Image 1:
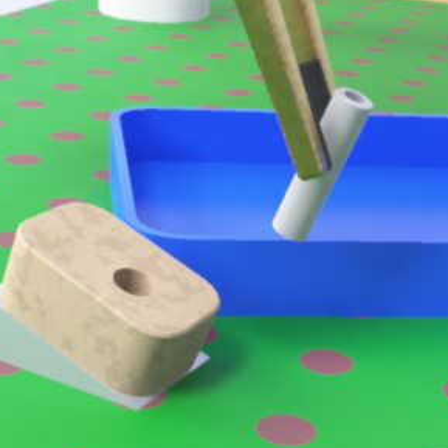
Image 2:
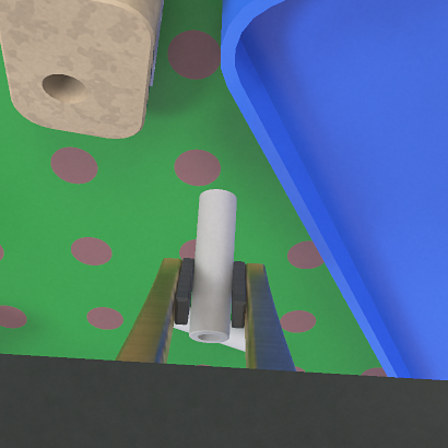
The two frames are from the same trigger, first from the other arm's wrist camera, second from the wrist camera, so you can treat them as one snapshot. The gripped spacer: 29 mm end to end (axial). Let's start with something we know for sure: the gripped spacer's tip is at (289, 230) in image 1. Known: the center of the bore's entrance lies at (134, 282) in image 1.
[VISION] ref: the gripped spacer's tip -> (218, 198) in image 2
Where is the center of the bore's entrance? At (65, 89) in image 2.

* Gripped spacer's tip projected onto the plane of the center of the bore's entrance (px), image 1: (270, 269)
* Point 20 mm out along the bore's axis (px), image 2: (44, 185)
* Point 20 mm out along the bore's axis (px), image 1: (169, 190)
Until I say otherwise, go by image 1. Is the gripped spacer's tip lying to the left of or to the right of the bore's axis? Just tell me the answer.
Right
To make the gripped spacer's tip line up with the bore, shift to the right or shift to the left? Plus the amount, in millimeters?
Left, 23.1 mm
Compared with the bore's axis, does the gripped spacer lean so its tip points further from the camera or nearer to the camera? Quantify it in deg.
Nearer, 2°
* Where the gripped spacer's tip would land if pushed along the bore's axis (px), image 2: (222, 156)
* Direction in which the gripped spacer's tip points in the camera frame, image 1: [-0.36, 0.70, 0.61]
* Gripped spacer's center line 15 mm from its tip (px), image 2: (213, 267)
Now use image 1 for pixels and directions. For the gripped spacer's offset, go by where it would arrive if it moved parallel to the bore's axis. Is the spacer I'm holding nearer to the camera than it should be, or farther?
It's farther than it should be.
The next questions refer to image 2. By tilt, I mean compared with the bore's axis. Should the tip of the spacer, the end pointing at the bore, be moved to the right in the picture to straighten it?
Yes
